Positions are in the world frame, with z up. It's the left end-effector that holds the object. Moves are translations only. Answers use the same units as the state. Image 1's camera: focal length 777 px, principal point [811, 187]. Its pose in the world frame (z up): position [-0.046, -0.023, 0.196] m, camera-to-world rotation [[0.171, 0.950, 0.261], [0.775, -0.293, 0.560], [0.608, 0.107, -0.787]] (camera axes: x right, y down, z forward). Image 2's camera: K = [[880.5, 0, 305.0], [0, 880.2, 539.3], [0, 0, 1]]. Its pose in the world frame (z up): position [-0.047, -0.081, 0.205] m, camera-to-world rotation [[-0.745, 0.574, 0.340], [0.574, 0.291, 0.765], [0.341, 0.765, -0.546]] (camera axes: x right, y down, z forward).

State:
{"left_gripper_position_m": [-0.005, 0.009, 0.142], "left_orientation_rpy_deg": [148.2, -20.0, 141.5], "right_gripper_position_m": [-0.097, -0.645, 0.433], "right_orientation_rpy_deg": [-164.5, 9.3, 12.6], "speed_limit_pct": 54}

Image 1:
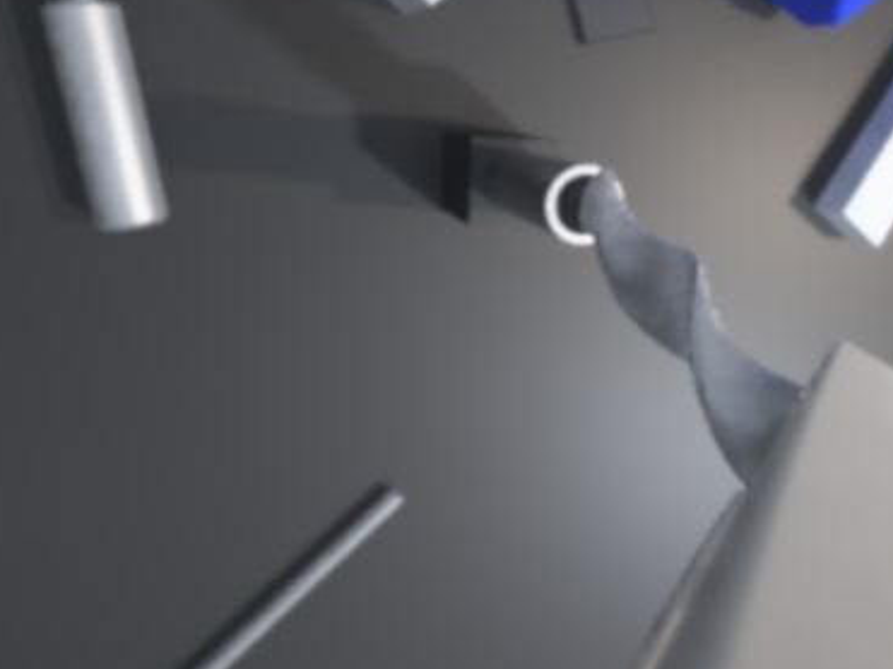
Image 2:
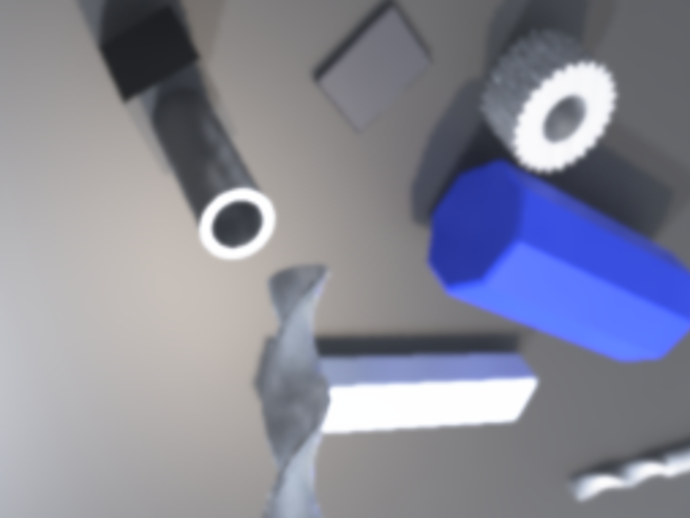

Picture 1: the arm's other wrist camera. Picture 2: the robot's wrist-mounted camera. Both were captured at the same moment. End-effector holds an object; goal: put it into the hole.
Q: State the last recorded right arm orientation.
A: [-164.5, 9.3, 12.6]
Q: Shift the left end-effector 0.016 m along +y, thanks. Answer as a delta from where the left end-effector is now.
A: [0.000, 0.016, 0.000]
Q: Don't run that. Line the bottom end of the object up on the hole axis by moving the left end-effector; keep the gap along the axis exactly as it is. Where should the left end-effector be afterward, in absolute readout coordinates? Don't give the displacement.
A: [0.003, 0.019, 0.142]
